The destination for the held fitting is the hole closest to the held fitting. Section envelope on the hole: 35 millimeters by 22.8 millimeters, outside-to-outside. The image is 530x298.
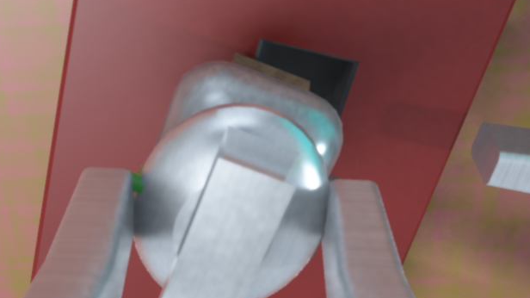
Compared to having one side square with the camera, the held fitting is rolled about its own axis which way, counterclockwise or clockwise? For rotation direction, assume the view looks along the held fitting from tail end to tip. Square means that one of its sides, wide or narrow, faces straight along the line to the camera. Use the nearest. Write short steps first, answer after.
Across its tip, its midline runs from (223, 100) to (282, 122)
Square to the camera, that would run from (222, 104) to (283, 119)
So it's rolled about 8° clockwise
Final answer: Clockwise
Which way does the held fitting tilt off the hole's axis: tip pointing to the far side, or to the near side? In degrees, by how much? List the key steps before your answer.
Tip at (252, 111)
50 mm back along its center line: (224, 227)
If it were straight, that would be at (251, 234)
The difference has a component of 6.7 px to the near side
At about 4.21 px/mm, that's 6.7 / 4.21 = 1.6 mm
Its tail end leans asin(1.6 / 50) = 2° that way, so its tip points to the far side
Final answer: 2 degrees to the far side
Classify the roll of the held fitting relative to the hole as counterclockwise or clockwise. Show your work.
Across its tip, its midline runs from (223, 100) to (282, 122)
Matched to the hole, that would run from (222, 103) to (283, 120)
So it's rolled about 6° clockwise
Final answer: Clockwise
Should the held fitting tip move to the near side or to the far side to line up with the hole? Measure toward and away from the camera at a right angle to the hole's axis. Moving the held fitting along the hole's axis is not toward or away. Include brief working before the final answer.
Tip at (252, 111), hole at (290, 115)
Gap along the axis ≈ 2.3 mm
Pushed straight in, it lands at (252, 107)
Its miss has a component of 9.6 px to the near side
Scale that way ≈ 3.54 px/mm
Offset = 9.6 / 3.54 = 2.7 mm
Final answer: Far side
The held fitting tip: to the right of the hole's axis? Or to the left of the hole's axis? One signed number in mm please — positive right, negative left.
-9.2
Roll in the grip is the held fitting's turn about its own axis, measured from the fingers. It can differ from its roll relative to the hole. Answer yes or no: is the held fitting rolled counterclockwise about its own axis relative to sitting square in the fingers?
No
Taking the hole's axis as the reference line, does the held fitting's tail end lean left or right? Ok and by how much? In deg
6 degrees left
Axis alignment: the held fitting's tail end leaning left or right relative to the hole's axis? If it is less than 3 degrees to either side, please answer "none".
Left
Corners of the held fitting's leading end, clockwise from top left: (240, 56), (301, 79), (263, 164), (206, 142)
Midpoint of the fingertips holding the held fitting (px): (229, 207)
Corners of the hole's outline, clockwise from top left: (263, 42), (354, 64), (314, 182), (229, 164)
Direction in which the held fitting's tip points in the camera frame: [0.09, -0.46, 0.88]
